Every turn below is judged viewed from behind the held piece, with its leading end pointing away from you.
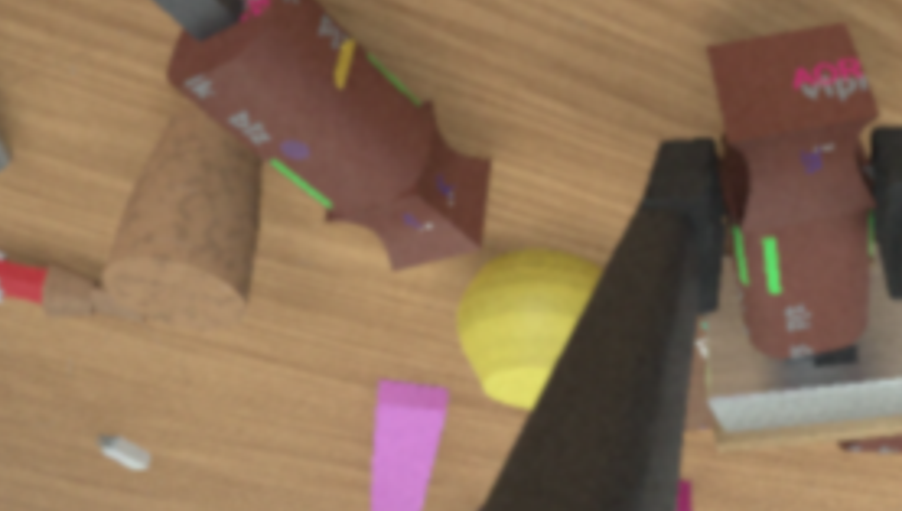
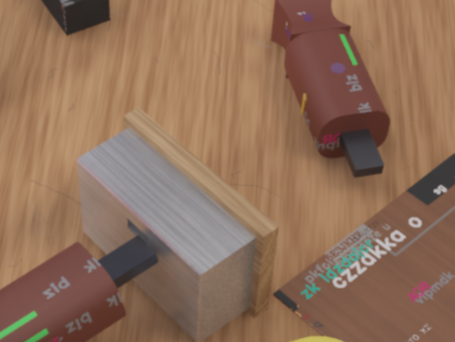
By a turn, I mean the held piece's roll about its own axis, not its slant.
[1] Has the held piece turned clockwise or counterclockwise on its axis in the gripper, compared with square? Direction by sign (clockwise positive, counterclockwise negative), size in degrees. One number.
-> -9

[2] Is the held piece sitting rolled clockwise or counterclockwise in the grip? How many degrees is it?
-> Counterclockwise, 9 deg

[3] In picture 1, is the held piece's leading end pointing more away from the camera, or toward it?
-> Away
